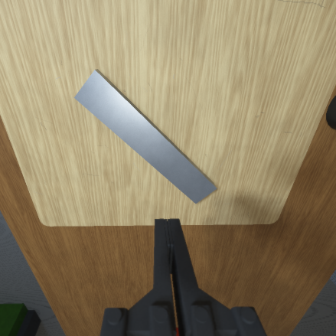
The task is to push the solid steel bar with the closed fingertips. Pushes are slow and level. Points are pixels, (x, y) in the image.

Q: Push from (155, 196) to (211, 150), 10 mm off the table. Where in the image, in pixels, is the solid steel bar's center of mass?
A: (153, 146)

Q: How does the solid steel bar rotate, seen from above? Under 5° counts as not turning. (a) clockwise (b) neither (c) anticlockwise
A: c
